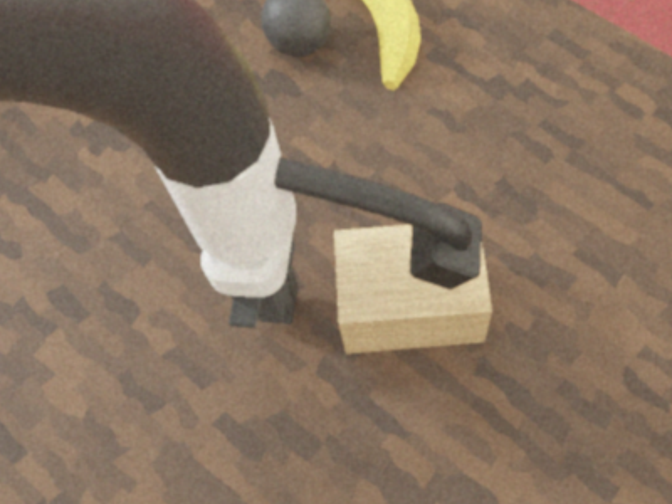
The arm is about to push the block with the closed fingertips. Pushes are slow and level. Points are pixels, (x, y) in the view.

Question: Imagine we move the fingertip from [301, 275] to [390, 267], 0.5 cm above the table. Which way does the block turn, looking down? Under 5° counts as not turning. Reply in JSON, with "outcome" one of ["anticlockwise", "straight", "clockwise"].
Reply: {"outcome": "clockwise"}
